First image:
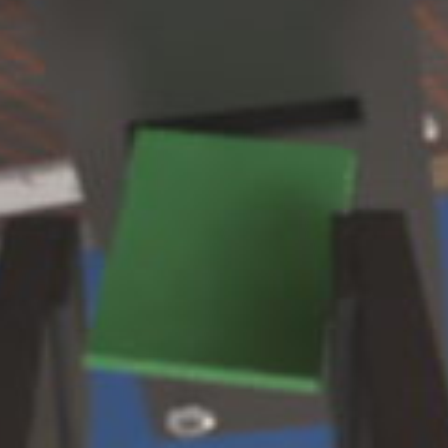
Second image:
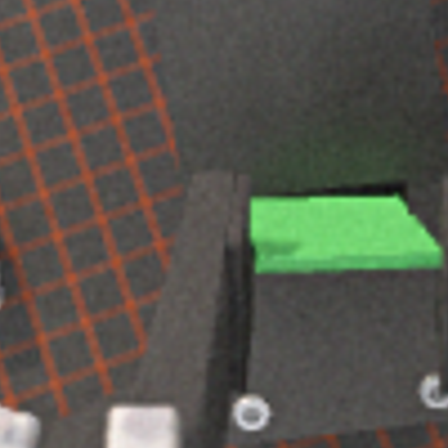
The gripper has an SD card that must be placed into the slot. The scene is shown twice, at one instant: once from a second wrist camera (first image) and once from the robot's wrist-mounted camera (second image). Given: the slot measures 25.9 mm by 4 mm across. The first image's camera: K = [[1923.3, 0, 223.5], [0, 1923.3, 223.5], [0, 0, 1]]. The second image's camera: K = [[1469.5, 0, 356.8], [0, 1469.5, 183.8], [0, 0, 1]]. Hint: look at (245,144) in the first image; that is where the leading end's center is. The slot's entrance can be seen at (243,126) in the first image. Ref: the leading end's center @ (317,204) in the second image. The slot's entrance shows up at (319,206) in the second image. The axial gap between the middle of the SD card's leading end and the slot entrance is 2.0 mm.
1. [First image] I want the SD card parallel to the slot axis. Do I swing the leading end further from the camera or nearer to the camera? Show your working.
If it were straight, the SD card would be seen about 44° from end-on
It's seen about 47° from end-on
Its tail end leans 47 - 44 = 3° further from the camera, so its leading end points nearer to the camera
Answer: further

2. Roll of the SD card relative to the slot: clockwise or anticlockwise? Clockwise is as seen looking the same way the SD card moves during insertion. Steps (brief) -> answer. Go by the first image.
Across its leading end, its midline runs from (138,134) to (353,154)
Matched to the slot, that would run from (140,144) to (352,144)
So it's rolled about 8° clockwise
Answer: clockwise
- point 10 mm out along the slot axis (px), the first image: (244,190)
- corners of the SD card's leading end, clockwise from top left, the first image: (138,127), (353,148), (352,161), (139,140)
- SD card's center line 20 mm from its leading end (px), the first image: (218,282)
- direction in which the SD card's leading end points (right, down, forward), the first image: [0.15, -0.75, 0.65]
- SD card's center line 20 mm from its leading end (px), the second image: (337,238)
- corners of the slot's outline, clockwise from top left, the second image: (232,204), (402,183), (405,209), (236,229)
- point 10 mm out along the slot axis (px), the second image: (317,225)
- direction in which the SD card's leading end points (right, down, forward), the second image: [-0.16, -0.22, 0.96]
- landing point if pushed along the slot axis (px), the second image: (318,200)
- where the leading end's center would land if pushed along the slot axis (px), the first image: (245,131)
